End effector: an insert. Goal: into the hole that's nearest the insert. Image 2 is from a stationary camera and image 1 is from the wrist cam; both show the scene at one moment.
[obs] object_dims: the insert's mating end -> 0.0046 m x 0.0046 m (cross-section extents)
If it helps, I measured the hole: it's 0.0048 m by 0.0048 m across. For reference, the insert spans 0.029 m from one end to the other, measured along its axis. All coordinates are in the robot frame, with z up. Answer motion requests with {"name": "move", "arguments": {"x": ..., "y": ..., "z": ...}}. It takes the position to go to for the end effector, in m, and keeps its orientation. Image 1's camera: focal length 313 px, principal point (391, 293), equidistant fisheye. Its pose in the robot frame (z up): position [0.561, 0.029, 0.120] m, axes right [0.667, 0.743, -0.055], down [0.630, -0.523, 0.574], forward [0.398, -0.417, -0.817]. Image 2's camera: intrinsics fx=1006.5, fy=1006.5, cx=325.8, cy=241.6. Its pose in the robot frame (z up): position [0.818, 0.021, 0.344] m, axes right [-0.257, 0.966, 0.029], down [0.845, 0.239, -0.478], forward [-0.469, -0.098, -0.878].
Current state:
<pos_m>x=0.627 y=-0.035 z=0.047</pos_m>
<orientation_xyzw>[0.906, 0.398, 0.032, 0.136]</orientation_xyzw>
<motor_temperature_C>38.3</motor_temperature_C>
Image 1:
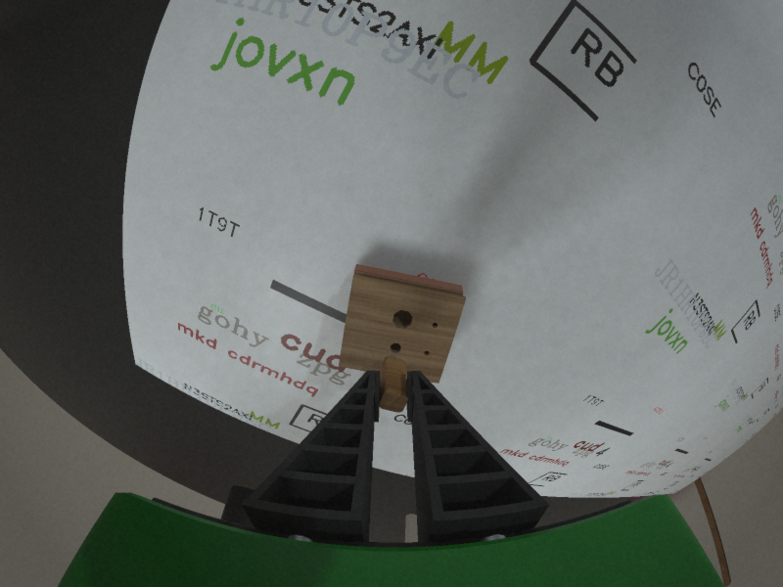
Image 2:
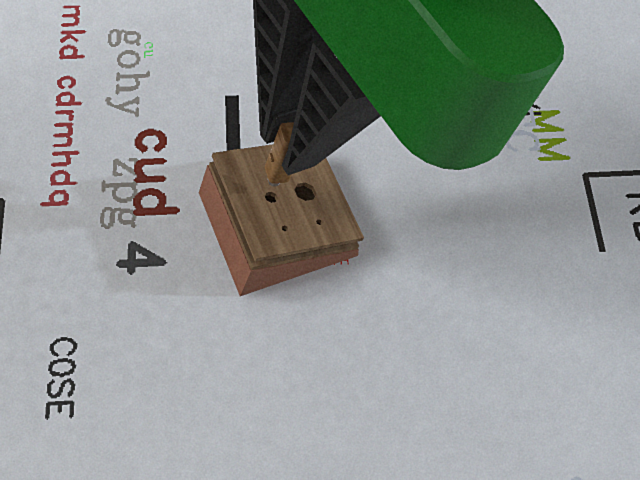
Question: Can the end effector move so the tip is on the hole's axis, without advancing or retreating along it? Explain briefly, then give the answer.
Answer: Now at x=0.627 y=-0.035 z=0.047
Move by x=0.000 y=0.001 z=0.000
x: 0.627 + 0.000 = 0.627
y: -0.035 + 0.001 = -0.034
z: 0.047 + 0.000 = 0.047
So: {"name": "move", "arguments": {"x": 0.627, "y": -0.034, "z": 0.047}}
